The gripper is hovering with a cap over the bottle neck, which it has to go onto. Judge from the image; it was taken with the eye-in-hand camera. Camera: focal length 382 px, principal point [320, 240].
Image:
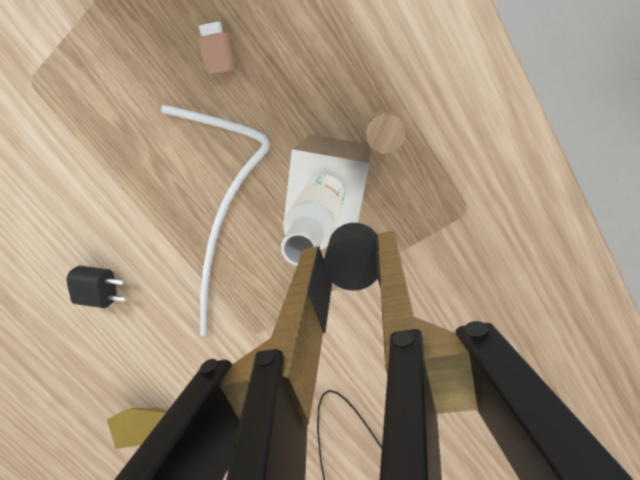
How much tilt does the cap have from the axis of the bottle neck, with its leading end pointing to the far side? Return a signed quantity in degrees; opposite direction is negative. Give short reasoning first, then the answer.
Leading end at [354, 246]
10 mm back along its center line: [353, 257]
If it were straight, that would be at [353, 257]
The difference has a component of 0.1 px to the far side
At about 2.43 px/mm, that's 0.1 / 2.43 = 0.0 mm
Its tail end leans asin(0.0 / 10) = 0° that way
Final answer: 0
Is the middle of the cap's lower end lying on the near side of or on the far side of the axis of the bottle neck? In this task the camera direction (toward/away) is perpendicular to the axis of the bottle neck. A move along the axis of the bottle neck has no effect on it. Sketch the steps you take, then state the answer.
Leading end at [354, 246], bottle neck at [299, 249]
Gap along the axis ≈ 11.0 mm
Pushed straight on, it lands at [355, 236]
Its miss has a component of 29.3 px to the near side
Scale that way ≈ 2.12 px/mm
Offset = 29.3 / 2.12 = 13.8 mm
Final answer: near side
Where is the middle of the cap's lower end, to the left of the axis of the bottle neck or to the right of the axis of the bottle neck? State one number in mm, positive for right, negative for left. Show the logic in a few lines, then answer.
Leading end at [354, 246], bottle neck at [299, 249]
Gap along the axis ≈ 11.0 mm
Pushed straight on, it lands at [355, 236]
Its miss has a component of 50.4 px right
Scale that way ≈ 2.32 px/mm
Offset = 50.4 / 2.32 = 21.7 mm
Final answer: +21.7
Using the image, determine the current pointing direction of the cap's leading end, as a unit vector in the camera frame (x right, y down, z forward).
[0.14, -0.39, 0.91]
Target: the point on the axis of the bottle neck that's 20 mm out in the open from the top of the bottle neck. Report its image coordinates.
[289, 270]
